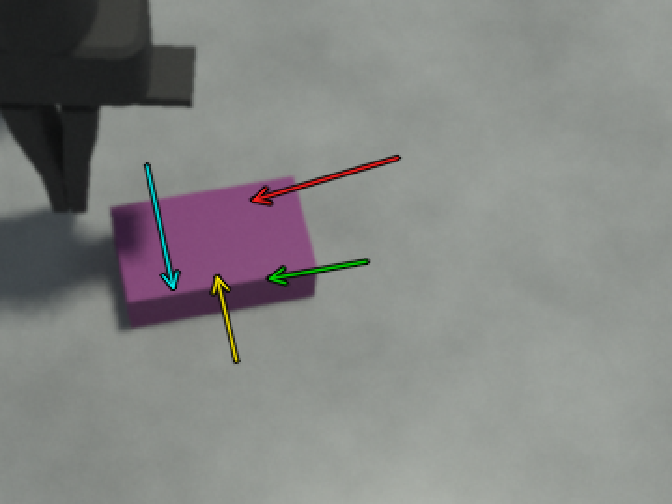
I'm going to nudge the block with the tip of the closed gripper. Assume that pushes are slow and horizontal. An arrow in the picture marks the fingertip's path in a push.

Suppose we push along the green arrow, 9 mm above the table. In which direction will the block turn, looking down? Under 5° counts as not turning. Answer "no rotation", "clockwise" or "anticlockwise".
clockwise
